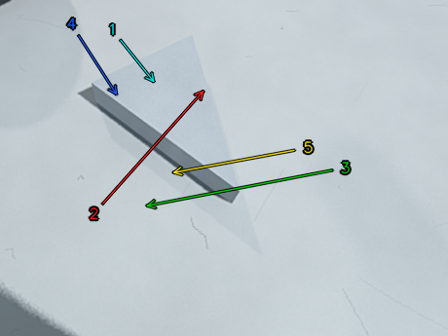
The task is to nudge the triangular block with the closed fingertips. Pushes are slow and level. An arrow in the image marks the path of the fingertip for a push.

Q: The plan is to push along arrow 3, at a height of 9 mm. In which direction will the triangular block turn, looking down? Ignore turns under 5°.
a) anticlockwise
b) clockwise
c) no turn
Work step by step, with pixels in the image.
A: The push goes from (332, 170) to (147, 205).
In the image, it goes mostly left.
The center of mass is at (171, 106).
The push's line passes below the center of mass.
Pushing left, below the center of mass, turns it clockwise.
Answer: b
